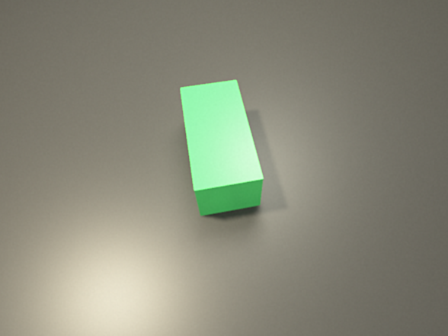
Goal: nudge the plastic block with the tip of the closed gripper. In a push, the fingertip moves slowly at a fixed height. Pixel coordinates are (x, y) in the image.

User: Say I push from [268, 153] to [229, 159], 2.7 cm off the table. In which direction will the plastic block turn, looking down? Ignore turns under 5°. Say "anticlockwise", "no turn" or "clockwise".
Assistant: clockwise
